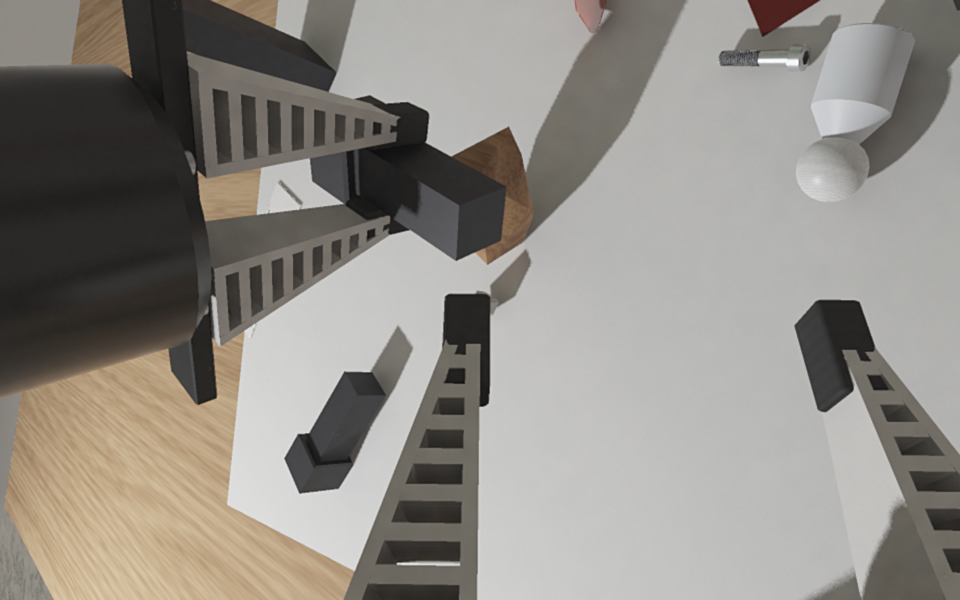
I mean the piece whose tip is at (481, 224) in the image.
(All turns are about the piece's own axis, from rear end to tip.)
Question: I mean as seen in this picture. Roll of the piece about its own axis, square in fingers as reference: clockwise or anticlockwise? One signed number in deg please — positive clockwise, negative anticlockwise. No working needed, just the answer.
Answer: -8
